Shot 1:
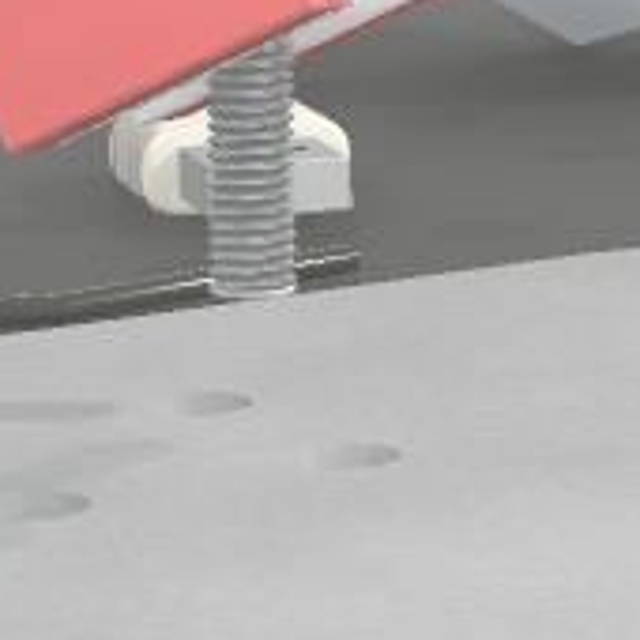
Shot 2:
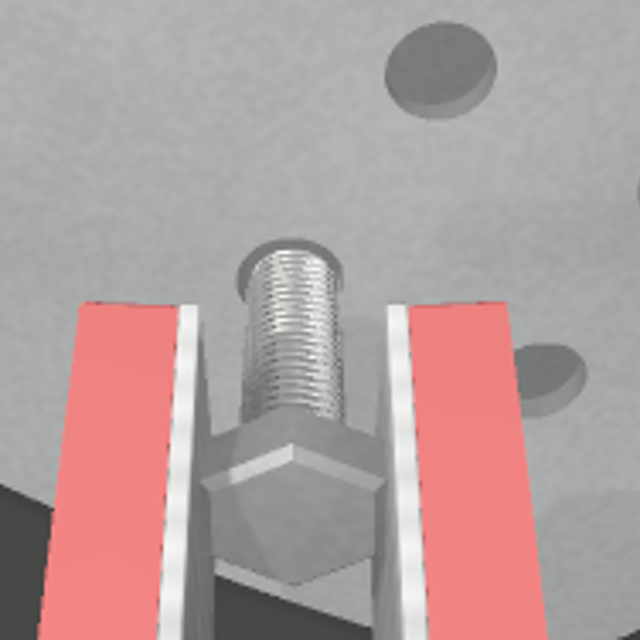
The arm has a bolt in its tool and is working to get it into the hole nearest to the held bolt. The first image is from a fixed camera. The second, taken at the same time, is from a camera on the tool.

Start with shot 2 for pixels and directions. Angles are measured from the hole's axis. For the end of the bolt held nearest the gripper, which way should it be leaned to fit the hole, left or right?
right
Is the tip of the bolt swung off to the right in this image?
Yes.
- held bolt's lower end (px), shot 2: (293, 283)
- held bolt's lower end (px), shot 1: (252, 291)
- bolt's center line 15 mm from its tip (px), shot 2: (293, 441)
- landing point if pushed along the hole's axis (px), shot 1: (257, 409)
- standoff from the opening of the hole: 6.5 mm
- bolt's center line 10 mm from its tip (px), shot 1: (250, 109)
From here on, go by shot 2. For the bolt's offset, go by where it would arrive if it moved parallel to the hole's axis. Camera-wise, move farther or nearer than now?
Farther
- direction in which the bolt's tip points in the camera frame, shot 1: [0.01, 1.00, 0.07]
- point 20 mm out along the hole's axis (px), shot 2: (303, 485)
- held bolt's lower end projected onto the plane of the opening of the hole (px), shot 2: (289, 226)
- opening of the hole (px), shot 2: (290, 281)
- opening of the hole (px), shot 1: (193, 404)
